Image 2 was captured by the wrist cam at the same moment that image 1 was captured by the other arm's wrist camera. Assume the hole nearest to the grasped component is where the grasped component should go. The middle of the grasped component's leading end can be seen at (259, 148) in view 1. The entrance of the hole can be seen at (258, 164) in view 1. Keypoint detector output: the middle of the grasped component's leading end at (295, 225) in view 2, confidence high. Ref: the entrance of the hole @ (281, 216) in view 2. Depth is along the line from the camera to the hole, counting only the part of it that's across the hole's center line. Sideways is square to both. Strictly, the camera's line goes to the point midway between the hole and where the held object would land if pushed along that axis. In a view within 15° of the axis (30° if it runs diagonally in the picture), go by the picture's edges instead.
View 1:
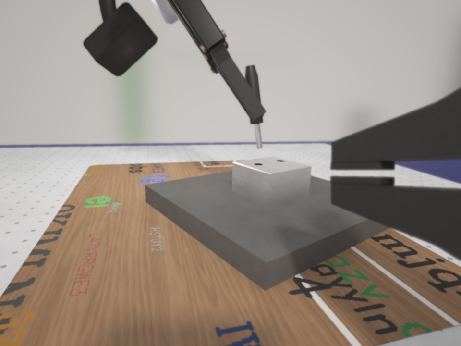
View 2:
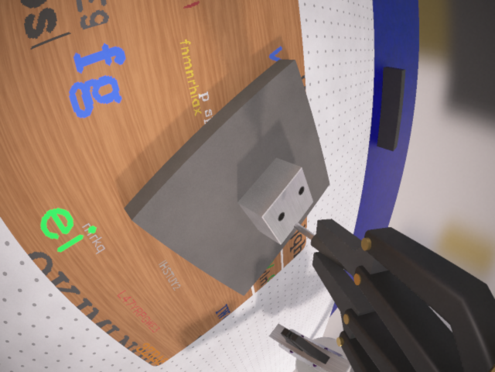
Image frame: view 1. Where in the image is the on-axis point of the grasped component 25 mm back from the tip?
(255, 113)

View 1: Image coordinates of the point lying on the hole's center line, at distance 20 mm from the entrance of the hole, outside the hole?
(259, 136)

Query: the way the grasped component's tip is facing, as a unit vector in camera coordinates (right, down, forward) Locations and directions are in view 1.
[0.14, 0.96, 0.24]

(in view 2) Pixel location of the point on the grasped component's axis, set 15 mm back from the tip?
(312, 236)

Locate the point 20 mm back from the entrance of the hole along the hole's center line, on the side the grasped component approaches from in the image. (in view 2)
(306, 230)

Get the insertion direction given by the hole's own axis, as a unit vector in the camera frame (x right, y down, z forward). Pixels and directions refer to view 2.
[-0.67, -0.34, 0.66]

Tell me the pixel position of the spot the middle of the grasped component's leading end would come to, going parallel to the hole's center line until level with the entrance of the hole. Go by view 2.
(281, 217)

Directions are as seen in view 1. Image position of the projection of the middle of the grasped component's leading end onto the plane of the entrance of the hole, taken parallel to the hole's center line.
(258, 164)

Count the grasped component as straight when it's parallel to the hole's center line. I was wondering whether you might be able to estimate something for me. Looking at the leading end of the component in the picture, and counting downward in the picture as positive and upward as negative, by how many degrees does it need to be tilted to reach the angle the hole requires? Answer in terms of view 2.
+5°

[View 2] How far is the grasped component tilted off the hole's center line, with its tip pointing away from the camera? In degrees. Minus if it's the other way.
8
